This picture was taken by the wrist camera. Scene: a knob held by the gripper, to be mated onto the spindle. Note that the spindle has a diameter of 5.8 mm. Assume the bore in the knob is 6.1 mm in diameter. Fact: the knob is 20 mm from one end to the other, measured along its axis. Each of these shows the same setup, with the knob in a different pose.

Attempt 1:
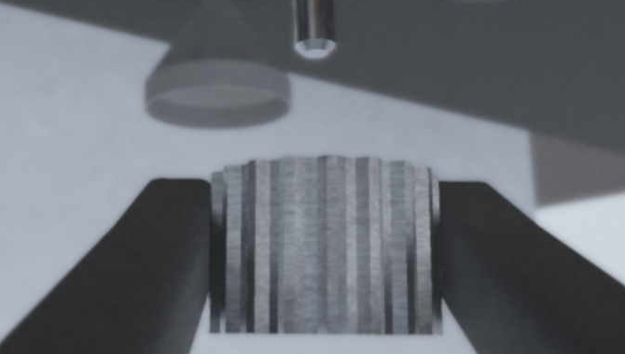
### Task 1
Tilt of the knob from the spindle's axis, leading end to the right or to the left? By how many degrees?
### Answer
2 degrees right

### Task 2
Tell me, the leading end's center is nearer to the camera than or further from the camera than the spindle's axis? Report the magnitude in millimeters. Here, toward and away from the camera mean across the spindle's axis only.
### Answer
6 mm nearer

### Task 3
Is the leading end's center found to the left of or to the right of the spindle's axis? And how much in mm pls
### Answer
0 mm

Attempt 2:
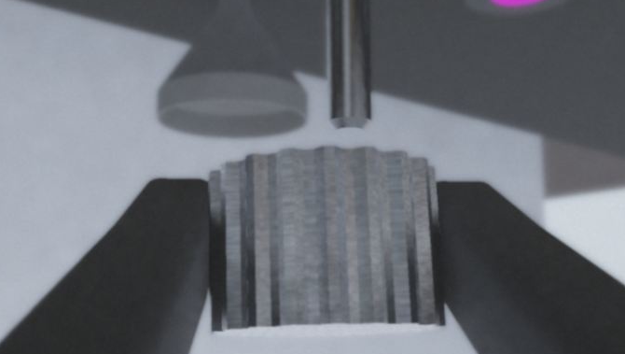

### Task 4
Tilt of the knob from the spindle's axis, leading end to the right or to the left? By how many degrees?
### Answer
2 degrees left

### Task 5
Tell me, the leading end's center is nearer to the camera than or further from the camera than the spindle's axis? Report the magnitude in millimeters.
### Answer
0 mm

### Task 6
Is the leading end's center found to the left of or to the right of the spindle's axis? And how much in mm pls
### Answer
4 mm left

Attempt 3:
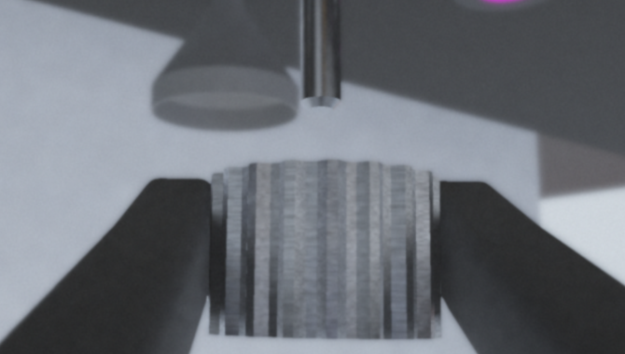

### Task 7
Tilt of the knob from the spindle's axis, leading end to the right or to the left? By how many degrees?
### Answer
1 degree right

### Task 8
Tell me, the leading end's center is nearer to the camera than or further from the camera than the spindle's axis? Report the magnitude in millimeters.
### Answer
8 mm nearer

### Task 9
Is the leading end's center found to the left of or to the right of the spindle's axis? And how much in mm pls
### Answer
0 mm

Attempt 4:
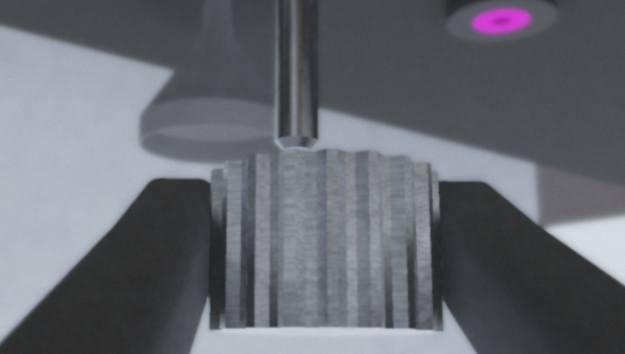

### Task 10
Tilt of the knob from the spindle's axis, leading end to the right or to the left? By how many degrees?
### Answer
0 degrees

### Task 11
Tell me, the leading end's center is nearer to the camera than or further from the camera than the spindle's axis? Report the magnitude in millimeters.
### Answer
1 mm nearer

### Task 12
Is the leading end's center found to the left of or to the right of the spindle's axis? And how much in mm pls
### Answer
3 mm right

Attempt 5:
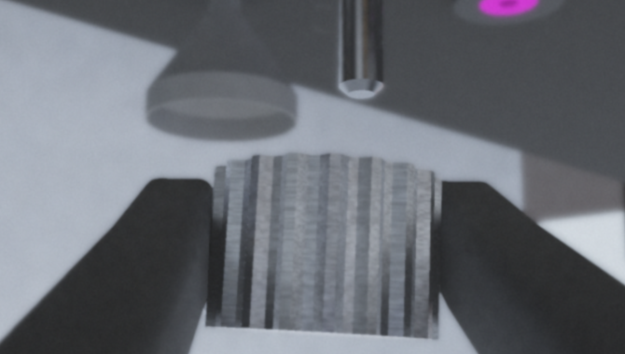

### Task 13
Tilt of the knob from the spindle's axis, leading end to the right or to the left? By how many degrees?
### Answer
2 degrees right

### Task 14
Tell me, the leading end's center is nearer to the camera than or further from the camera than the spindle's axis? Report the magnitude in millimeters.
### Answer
2 mm further

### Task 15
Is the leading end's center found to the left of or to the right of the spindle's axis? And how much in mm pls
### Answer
4 mm left

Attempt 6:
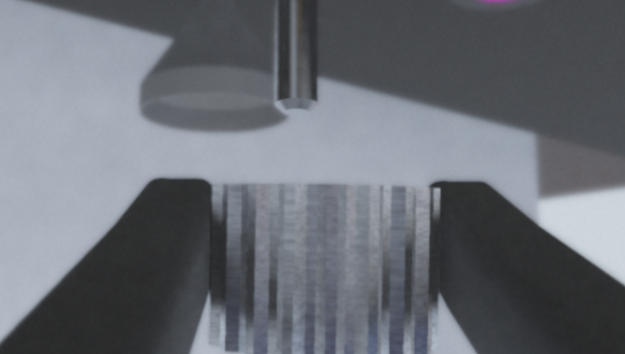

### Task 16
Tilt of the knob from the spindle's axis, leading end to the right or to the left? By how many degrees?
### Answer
1 degree right

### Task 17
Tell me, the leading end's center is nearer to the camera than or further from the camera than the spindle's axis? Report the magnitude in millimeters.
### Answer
2 mm nearer

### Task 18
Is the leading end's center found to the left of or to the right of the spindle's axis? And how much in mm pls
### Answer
4 mm right

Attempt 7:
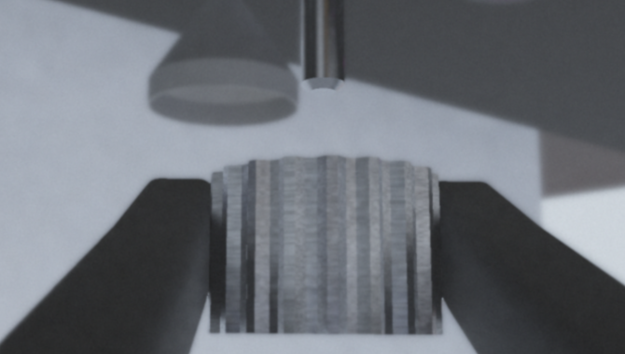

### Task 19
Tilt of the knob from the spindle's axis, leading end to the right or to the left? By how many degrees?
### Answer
0 degrees

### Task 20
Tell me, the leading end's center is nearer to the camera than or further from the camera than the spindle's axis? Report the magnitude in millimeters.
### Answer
0 mm

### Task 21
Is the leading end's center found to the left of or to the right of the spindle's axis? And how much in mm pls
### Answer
0 mm

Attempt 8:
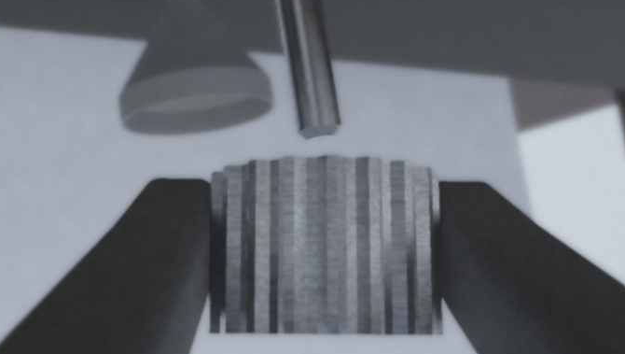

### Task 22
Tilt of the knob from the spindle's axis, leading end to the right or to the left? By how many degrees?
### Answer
9 degrees right

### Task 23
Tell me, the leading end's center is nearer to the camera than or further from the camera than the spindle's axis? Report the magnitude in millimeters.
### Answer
3 mm further

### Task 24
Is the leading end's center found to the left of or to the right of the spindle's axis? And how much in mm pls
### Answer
0 mm
